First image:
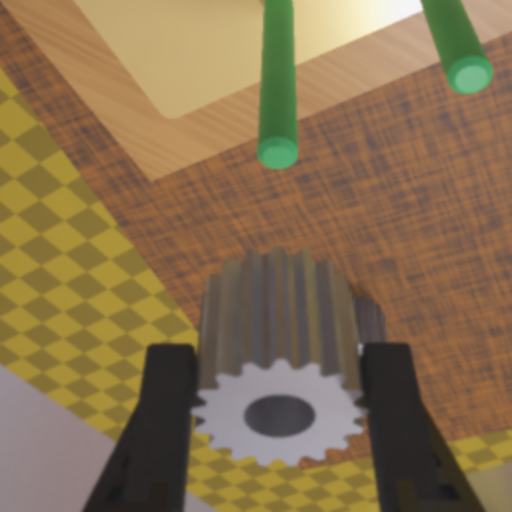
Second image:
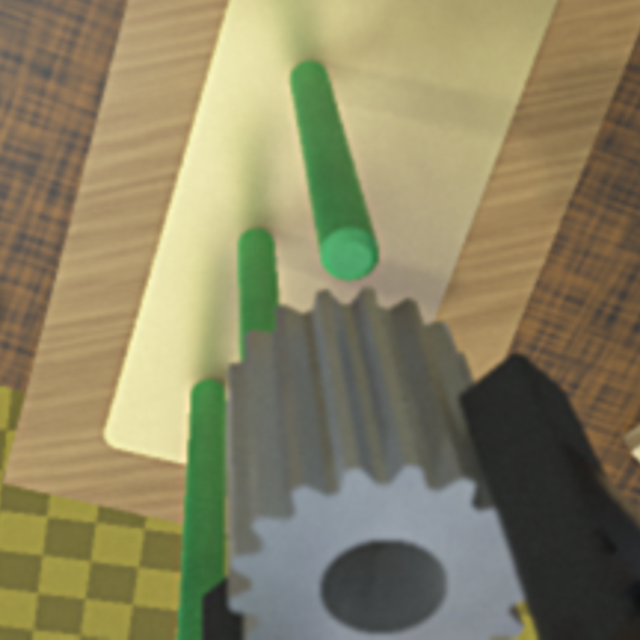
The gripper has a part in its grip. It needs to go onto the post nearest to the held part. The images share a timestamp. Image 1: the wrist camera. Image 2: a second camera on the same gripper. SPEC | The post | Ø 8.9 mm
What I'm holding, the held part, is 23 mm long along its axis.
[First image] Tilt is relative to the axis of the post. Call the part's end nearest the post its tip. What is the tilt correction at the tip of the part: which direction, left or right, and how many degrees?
Right, 2°
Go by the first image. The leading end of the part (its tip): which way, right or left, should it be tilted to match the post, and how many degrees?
Right, 2°
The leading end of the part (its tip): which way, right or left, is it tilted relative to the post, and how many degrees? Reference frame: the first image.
Left, 2°
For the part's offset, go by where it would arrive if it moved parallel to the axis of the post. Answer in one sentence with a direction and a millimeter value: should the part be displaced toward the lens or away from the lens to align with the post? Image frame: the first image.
It should be displaced 7 mm toward the lens.
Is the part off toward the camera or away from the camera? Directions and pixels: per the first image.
away from the camera
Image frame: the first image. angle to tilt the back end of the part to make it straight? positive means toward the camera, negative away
-2°
